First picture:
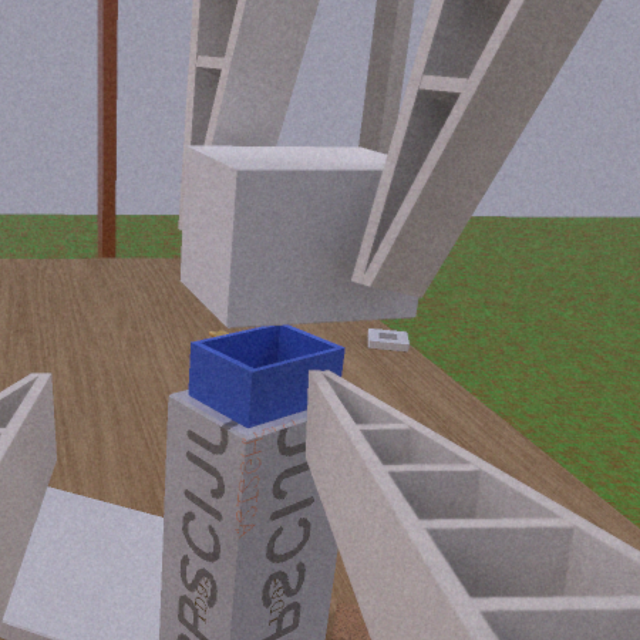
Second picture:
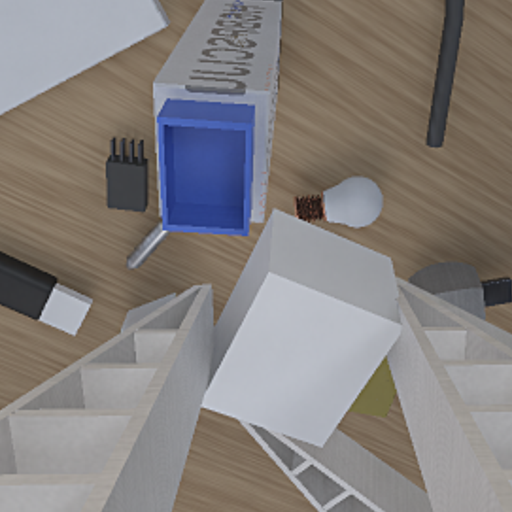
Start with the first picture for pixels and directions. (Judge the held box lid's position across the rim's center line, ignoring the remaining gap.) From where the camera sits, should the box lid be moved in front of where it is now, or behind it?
behind
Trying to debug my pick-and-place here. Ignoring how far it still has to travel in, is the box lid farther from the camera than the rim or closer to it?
Closer
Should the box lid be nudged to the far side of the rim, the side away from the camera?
Yes
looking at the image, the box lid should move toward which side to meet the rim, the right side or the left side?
the left side
